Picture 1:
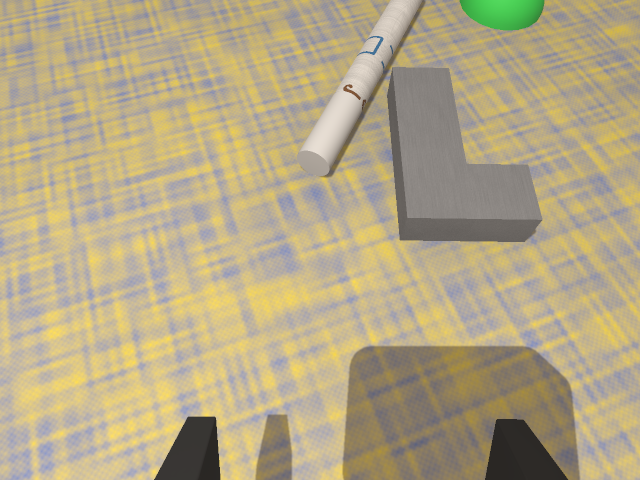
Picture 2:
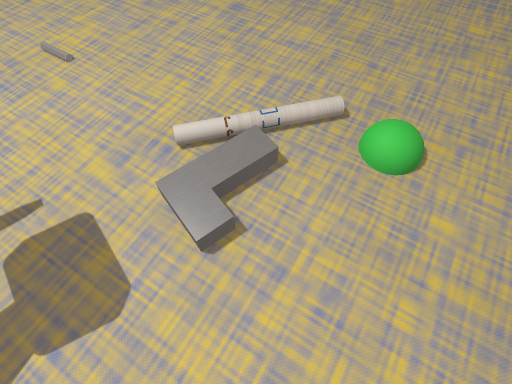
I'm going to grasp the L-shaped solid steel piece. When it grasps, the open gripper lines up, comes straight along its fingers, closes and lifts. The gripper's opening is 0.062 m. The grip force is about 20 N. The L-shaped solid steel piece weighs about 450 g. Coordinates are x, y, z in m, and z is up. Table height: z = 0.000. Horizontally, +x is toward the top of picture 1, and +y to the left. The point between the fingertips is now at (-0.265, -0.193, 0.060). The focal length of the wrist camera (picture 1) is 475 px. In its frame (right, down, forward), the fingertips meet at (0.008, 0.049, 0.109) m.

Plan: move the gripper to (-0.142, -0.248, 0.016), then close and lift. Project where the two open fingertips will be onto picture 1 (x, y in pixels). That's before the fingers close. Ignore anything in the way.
(391, 156) and (531, 158)

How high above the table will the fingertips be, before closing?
0.016 m

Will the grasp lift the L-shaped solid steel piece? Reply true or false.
true

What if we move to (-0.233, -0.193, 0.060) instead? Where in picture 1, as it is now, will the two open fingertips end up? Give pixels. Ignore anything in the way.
(231, 319) and (468, 322)

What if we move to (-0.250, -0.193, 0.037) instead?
(237, 403) and (453, 405)

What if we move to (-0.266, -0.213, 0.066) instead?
(307, 453) and (590, 455)

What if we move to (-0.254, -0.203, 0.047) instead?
(272, 413) and (505, 415)
